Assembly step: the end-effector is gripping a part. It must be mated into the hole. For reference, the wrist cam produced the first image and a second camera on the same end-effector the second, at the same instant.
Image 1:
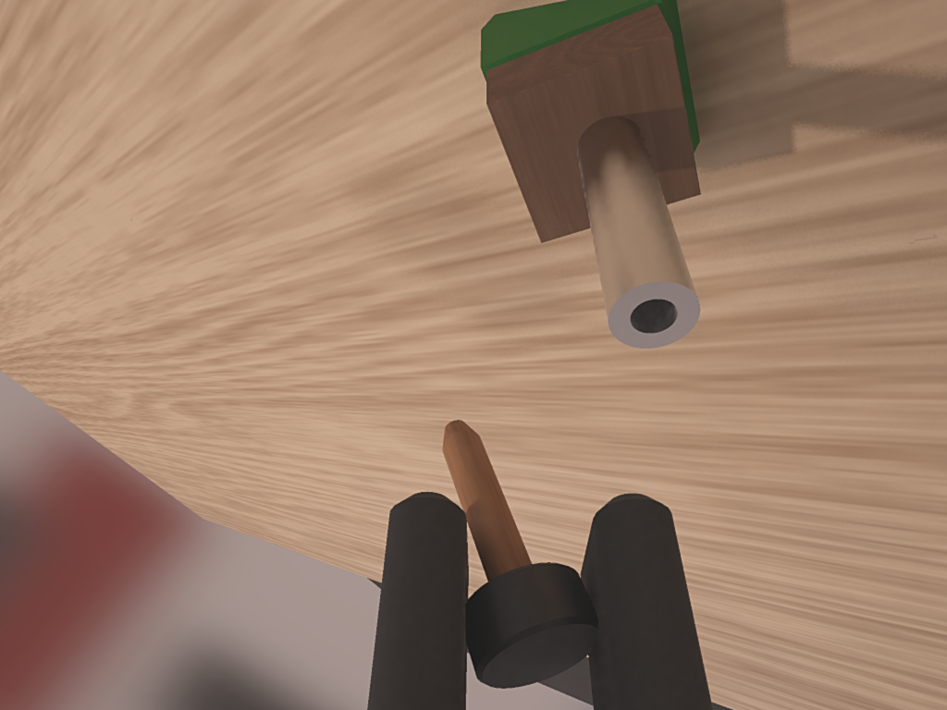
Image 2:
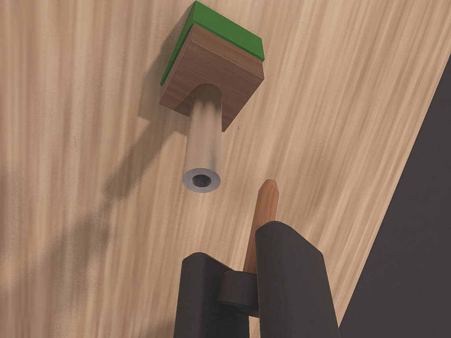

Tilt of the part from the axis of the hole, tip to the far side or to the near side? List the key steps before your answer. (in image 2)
If it were straight, the part would be seen about 50° from end-on
It's seen about 62° from end-on
Its back end leans 62 - 50 = 12° to the far side, so its tip points to the near side
Answer: near side
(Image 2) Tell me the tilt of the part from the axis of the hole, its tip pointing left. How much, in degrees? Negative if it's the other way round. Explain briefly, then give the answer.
Tip at (270, 181)
30 mm back along its center line: (247, 308)
If it were straight, that would be at (285, 304)
The difference has a component of 34.9 px left
At about 5.11 px/mm, that's 34.9 / 5.11 = 6.8 mm
Its back end leans asin(6.8 / 30) = 13° that way, so its tip points right
Answer: -13
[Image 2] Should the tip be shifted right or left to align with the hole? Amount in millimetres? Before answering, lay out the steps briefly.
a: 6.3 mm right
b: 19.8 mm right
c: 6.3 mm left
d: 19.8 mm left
Tip at (270, 181), hole at (201, 181)
Gap along the axis ≈ 17.5 mm
Pushed straight in, it lands at (265, 135)
Its miss has a component of 63.8 px right
Scale that way ≈ 3.22 px/mm
Offset = 63.8 / 3.22 = 19.8 mm
Answer: d
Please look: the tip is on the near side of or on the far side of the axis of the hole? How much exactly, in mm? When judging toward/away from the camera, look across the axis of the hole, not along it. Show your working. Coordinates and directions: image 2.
Image 2: tip at (270, 181), hole at (201, 181)
Image 1: tip at (455, 427), hole at (653, 316)
Let g be the gap along the axis, d the offset away from image 2's camera, and s the offset to the right in image 2
s ≈ 19.8 mm
In image 2 it looks -0.9 mm out along the axis: 0.76 g + 0.64 d - 0.08 s = -0.9
In image 1 it looks 7.6 mm out along the axis: 0.69 g - 0.38 d - 0.61 s = 7.6
Solving: g = 17.6 mm, d = -19.8 mm
Answer: 19.8 mm to the near side
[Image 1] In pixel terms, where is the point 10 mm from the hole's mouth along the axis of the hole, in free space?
(666, 367)
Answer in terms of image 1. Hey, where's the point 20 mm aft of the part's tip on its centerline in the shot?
(506, 562)
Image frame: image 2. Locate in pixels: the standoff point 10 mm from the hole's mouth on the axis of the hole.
(199, 205)
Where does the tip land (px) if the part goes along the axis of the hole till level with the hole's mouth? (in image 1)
(459, 333)
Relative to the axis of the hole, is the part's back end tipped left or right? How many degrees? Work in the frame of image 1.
18° right
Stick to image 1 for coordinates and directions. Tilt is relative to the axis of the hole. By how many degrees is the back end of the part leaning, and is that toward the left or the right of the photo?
18°, toward the right.
